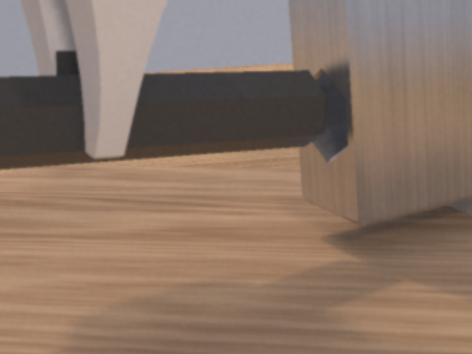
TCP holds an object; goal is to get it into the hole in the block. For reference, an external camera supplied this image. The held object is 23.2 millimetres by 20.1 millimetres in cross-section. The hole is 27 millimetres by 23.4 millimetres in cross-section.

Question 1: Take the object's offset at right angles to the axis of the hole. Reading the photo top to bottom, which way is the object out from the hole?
Toward the top
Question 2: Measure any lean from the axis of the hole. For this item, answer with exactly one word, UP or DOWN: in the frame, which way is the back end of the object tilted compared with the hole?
UP
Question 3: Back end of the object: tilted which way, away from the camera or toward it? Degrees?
Toward the camera, 3°
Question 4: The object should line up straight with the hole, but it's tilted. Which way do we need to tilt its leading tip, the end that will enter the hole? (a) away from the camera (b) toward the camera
b
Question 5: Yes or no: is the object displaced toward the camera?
No
